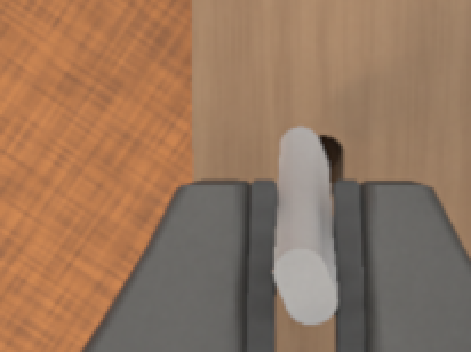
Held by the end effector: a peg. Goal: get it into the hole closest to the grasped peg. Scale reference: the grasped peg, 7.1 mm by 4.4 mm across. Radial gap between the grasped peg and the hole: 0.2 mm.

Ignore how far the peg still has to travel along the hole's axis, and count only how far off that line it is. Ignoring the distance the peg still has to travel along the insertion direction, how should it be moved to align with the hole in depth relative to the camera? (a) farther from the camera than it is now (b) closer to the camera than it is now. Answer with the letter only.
a
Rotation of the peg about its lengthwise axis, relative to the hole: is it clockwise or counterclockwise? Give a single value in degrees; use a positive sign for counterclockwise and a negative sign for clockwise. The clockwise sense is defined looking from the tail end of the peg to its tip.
21
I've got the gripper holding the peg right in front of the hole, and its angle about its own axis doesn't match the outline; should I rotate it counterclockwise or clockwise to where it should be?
Rotate it 21° clockwise.
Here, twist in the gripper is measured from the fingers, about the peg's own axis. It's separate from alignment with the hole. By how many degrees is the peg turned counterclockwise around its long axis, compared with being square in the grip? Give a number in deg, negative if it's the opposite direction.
21
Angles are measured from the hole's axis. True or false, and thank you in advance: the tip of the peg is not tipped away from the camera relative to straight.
True
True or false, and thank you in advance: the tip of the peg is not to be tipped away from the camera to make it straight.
False
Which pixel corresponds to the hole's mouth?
(323, 166)
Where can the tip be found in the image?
(304, 156)
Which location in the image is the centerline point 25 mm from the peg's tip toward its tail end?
(305, 267)
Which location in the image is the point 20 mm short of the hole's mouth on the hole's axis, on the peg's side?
(329, 236)
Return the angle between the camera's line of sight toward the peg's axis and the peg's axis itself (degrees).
22 degrees
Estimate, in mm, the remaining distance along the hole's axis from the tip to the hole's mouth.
4.8 mm
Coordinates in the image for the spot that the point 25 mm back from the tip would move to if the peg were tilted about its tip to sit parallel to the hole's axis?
(307, 252)
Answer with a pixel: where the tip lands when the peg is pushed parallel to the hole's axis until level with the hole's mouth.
(303, 143)
